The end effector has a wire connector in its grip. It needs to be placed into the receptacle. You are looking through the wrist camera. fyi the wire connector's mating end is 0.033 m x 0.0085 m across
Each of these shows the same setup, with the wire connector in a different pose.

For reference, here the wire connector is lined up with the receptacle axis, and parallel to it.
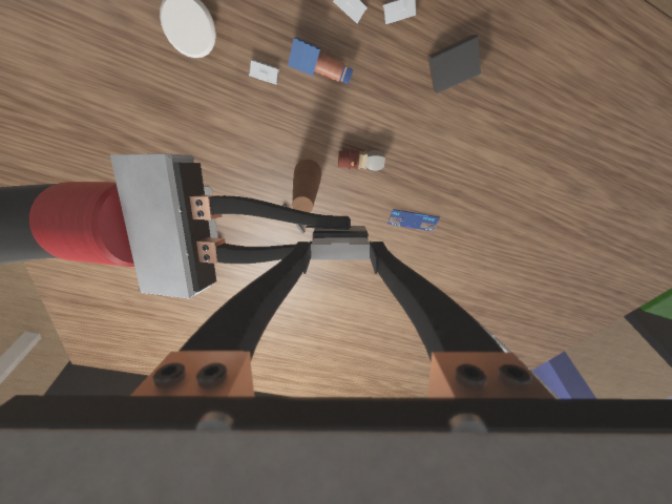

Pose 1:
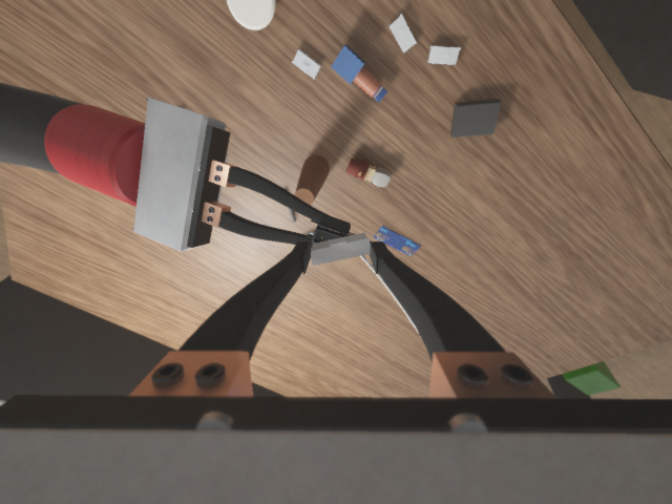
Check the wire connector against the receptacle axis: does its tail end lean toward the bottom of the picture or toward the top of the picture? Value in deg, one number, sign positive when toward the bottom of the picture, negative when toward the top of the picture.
0
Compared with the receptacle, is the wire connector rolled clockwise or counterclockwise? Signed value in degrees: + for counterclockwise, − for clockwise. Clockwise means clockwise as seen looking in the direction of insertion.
+30
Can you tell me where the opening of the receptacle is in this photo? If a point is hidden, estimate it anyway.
[337, 242]

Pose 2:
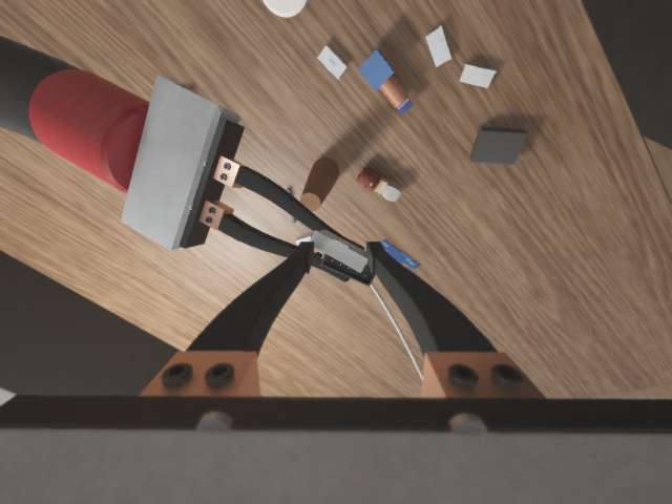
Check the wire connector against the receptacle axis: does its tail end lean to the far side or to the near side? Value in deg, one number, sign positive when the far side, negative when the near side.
-9
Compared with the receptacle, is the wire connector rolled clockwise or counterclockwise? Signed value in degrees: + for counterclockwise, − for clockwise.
0
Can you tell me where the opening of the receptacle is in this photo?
[348, 268]

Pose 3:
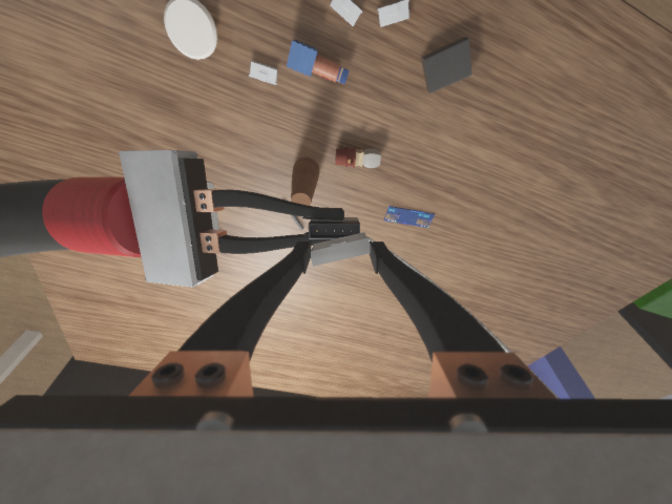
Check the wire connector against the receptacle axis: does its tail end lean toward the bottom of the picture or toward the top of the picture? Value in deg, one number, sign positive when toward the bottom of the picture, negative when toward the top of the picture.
0
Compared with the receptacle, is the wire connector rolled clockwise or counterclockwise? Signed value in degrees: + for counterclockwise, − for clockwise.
+13
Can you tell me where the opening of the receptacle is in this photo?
[334, 231]

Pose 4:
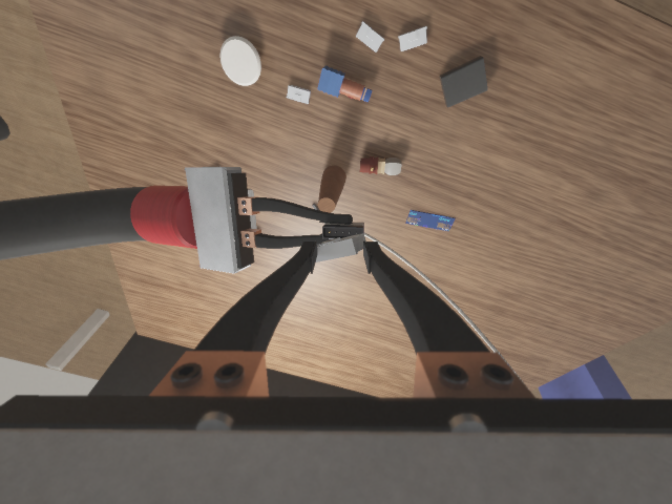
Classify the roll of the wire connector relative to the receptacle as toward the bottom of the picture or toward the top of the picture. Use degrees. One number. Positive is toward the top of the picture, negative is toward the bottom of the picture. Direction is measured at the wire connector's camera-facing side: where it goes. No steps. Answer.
+19
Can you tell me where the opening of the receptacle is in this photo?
[342, 233]

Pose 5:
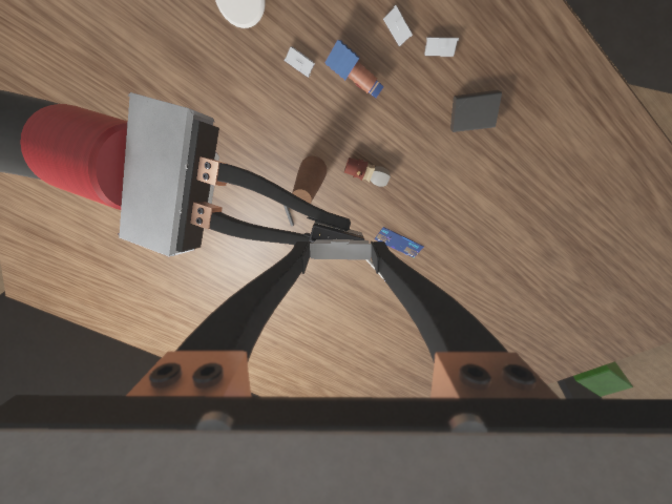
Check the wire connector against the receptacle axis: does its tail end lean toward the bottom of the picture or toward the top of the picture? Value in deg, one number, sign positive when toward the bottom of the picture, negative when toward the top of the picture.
-5
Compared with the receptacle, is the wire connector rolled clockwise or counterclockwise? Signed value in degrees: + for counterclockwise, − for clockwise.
+16
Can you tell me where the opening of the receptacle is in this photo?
[336, 240]

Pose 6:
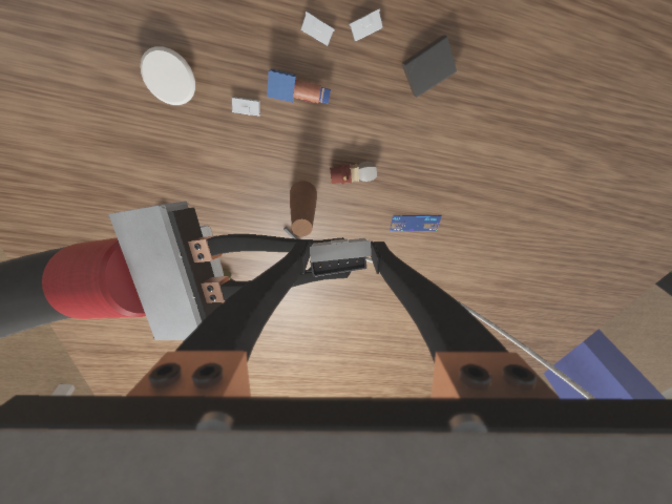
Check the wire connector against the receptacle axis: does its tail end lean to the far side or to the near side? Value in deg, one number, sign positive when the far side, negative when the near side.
-6
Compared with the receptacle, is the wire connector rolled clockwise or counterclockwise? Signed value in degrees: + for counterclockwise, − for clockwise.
-4
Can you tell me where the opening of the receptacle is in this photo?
[338, 264]

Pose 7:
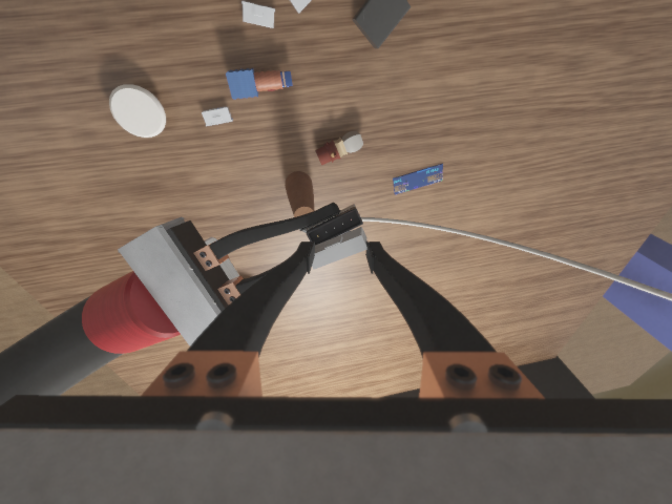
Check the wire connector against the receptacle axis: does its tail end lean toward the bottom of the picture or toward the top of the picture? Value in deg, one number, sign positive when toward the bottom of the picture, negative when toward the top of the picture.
+7
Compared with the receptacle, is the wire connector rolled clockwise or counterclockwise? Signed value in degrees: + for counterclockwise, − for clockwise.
-1
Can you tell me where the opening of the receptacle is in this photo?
[334, 228]
